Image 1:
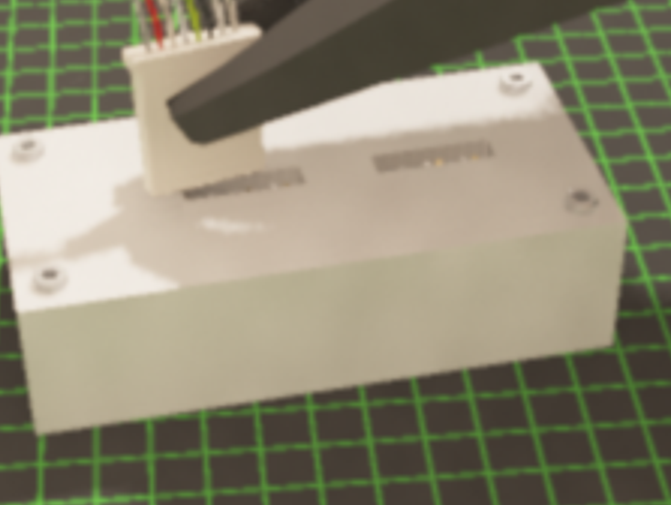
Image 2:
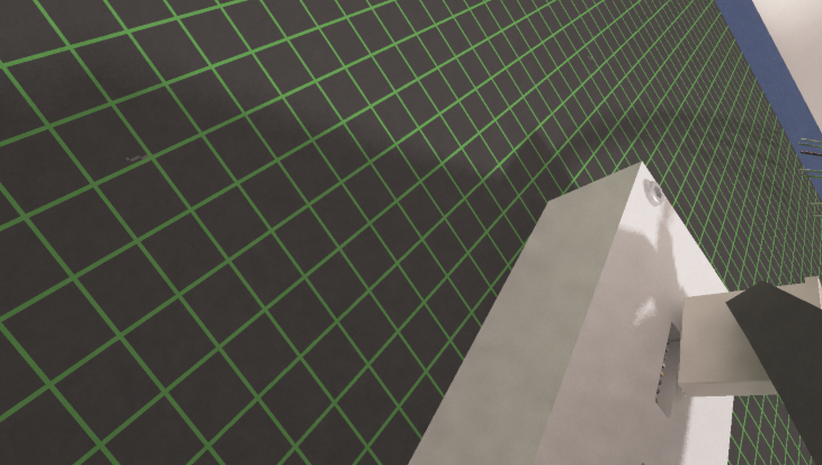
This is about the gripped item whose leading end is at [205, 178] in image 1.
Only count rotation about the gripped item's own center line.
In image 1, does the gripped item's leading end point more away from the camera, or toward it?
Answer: Away
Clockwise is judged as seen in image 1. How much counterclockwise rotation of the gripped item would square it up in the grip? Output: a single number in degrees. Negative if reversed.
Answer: -11
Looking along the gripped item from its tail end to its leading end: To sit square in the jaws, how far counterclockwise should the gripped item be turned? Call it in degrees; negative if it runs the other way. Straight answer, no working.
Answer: -11
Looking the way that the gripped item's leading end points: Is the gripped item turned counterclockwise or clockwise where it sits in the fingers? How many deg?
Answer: Counterclockwise, 11°
